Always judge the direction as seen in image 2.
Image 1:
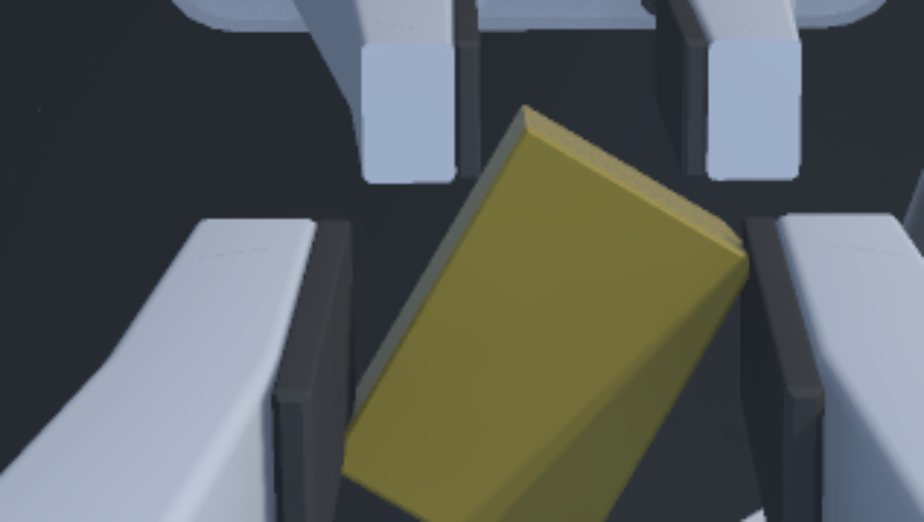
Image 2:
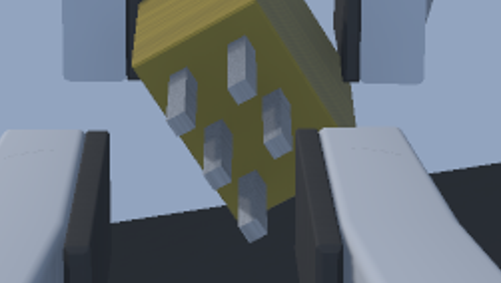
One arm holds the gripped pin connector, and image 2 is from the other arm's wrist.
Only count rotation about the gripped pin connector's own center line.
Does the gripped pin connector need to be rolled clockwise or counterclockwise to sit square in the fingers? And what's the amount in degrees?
Clockwise, 31 degrees
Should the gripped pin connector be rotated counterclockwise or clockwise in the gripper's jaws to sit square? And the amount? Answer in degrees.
Clockwise, 31 degrees
